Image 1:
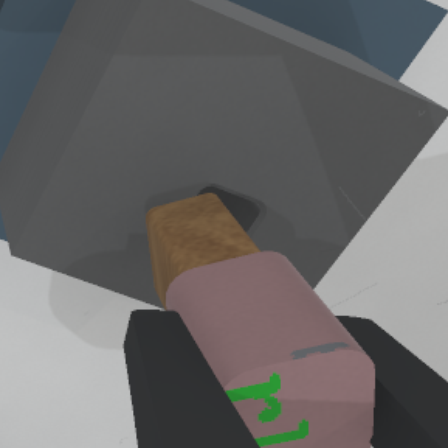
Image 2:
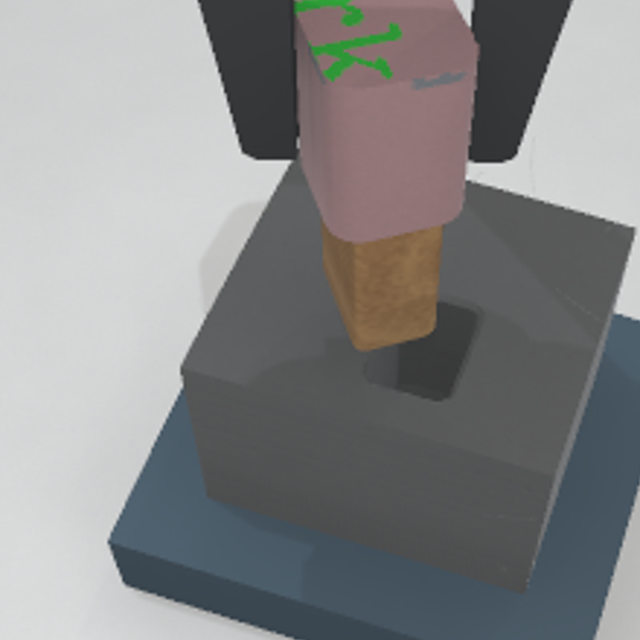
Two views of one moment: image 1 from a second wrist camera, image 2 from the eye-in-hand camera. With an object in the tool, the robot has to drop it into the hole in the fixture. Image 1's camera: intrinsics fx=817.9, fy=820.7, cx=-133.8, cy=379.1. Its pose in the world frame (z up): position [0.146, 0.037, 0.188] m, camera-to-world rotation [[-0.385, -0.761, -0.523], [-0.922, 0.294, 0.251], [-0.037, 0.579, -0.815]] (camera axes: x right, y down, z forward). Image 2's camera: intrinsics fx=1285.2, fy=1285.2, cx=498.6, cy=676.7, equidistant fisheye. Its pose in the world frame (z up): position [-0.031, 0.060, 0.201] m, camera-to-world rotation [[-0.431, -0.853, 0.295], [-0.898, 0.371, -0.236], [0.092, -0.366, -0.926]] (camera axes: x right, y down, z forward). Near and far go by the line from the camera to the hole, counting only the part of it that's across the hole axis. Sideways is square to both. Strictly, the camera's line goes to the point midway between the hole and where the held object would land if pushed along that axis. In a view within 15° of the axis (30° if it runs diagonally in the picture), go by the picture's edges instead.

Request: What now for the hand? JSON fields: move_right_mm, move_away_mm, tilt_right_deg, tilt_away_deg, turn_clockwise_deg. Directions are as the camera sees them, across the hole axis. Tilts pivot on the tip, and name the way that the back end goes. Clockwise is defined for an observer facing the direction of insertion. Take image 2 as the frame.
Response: {"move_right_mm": 6.7, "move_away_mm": -2.1, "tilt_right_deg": 0, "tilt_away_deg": 0, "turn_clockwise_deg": 37}
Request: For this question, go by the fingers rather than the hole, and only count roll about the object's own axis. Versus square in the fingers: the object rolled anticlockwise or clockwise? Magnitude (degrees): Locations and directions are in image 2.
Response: 19 deg anticlockwise
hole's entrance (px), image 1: [208, 239]
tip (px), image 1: [184, 243]
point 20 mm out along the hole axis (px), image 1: [246, 295]
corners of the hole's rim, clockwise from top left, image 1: [206, 184], [266, 208], [210, 289], [152, 269]
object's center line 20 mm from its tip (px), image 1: [221, 302]
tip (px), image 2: [378, 299]
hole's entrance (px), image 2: [424, 342]
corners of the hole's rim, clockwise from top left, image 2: [404, 287], [482, 309], [446, 401], [364, 377]
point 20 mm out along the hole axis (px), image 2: [431, 251]
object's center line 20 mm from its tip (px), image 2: [380, 201]
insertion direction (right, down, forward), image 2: [-0.09, 0.37, 0.93]
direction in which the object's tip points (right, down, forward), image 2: [-0.09, 0.37, 0.92]
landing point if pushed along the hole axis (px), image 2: [377, 328]
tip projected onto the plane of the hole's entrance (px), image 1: [173, 226]
